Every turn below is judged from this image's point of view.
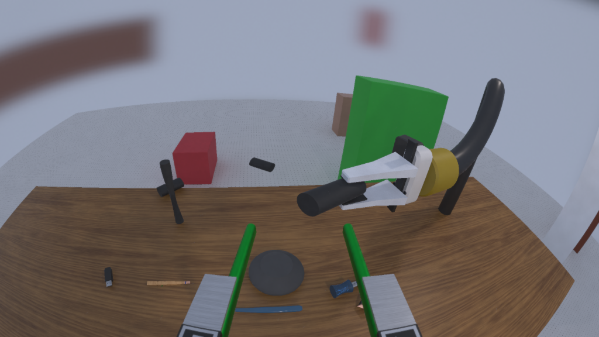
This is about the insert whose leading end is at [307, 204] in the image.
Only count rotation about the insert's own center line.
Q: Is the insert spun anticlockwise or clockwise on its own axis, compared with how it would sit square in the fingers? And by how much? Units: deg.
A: 25° anticlockwise
